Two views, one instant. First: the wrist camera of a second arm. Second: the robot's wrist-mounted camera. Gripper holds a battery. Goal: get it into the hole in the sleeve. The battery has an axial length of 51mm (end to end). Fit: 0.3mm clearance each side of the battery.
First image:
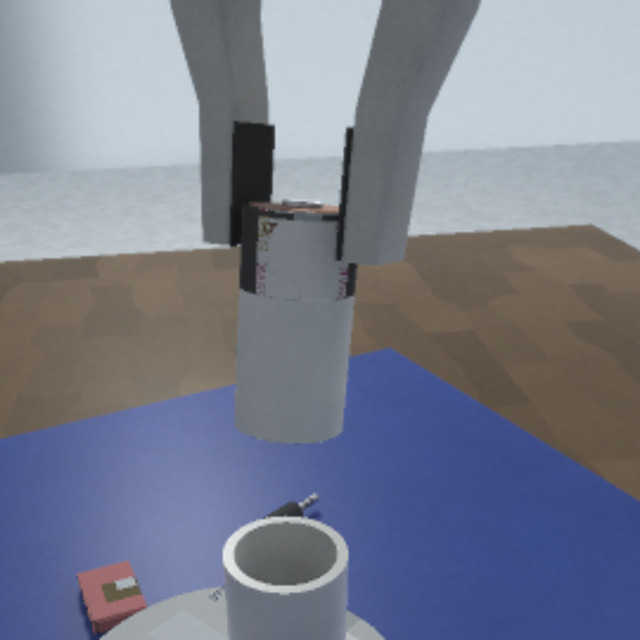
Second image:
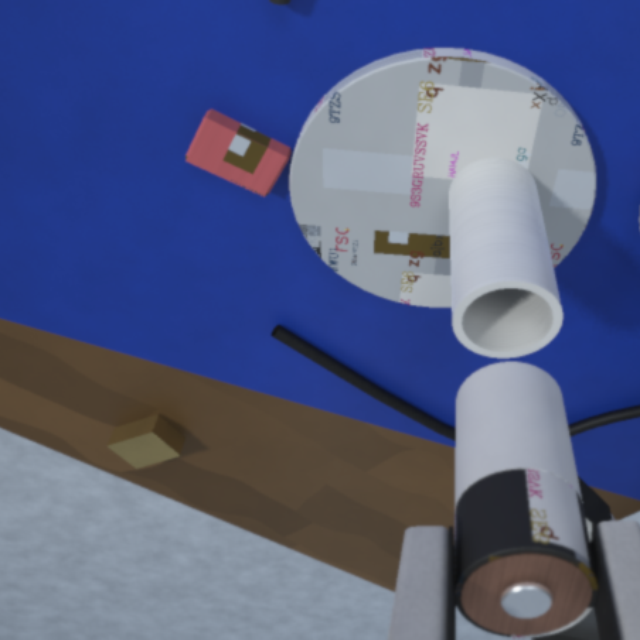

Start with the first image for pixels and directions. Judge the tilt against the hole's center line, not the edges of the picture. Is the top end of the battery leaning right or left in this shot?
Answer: Right.

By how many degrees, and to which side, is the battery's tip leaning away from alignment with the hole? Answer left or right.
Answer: 4.4 degrees, left

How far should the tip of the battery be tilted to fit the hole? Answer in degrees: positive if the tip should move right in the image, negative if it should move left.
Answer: +4.4°

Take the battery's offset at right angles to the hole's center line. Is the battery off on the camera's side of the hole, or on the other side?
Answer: the other side

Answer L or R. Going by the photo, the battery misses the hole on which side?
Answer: R

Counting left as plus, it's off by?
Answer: -1.2 mm

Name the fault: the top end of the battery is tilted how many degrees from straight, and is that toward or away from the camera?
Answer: 9.6 degrees away from the camera

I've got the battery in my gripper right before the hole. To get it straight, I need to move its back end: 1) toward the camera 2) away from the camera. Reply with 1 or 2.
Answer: 1
